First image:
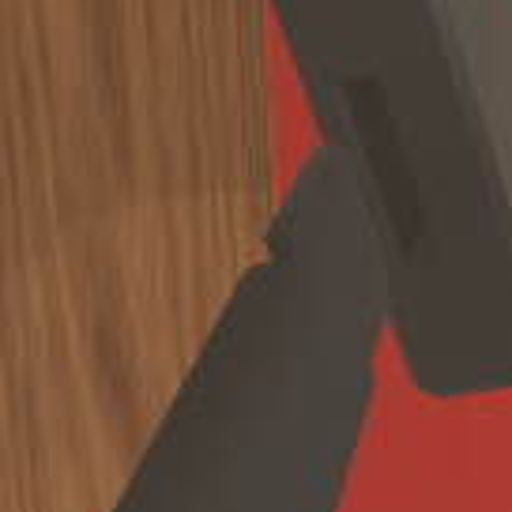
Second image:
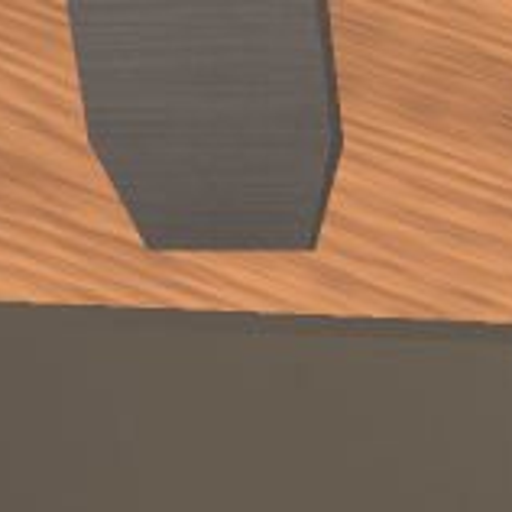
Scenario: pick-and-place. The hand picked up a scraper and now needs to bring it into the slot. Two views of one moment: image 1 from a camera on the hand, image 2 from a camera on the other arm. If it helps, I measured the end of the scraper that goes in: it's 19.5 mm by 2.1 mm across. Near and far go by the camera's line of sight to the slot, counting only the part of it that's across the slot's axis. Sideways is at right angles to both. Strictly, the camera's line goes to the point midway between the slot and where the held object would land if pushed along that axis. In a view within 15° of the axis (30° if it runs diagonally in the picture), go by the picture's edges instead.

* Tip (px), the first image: [362, 206]
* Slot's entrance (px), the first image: [389, 176]
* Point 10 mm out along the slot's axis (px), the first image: [368, 200]
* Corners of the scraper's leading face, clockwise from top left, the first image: [338, 151], [347, 150], [384, 259], [376, 260]
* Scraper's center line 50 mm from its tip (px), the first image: [290, 380]
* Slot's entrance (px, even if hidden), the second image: [238, 330]
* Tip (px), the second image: [231, 250]
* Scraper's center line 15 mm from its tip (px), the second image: [203, 43]
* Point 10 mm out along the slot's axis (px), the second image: [232, 197]
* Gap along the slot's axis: 0.006 m
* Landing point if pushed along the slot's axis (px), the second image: [235, 334]
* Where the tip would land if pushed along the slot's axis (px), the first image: [375, 190]
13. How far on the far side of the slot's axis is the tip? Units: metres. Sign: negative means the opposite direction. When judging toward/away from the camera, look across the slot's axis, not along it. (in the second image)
0.003
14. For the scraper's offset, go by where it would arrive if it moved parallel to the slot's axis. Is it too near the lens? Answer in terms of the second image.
No
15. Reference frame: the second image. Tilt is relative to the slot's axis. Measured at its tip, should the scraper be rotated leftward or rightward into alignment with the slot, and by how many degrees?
Leftward, 5°
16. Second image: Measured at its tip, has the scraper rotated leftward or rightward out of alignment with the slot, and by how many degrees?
Rightward, 5°
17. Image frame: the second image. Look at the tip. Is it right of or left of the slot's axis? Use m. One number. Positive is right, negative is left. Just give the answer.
0.000
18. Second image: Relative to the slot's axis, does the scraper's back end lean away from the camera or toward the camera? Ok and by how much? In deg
Toward, 5°
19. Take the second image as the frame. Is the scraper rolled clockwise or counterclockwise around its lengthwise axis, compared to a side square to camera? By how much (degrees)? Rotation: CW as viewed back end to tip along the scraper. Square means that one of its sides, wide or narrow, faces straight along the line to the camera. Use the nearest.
Clockwise, 28°
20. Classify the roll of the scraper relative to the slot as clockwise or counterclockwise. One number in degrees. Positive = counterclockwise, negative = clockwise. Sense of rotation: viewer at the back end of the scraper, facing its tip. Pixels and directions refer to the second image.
-2
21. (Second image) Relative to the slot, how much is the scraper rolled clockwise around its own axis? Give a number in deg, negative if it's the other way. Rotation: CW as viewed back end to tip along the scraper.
2
